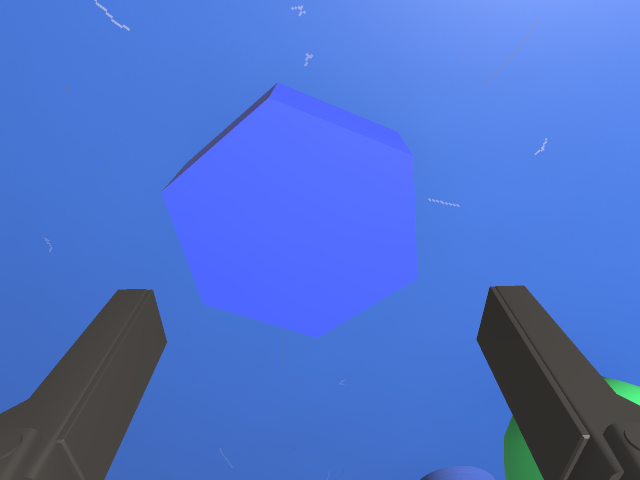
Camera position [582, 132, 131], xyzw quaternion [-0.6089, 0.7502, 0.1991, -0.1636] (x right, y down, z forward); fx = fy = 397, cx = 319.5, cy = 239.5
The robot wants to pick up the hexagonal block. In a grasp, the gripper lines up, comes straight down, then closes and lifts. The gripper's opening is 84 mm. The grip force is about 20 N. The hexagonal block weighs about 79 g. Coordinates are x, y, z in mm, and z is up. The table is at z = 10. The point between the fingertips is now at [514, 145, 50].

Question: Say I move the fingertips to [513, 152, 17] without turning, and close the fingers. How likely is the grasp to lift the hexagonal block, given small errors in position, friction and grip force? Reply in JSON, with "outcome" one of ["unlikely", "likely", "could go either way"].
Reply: {"outcome": "likely"}
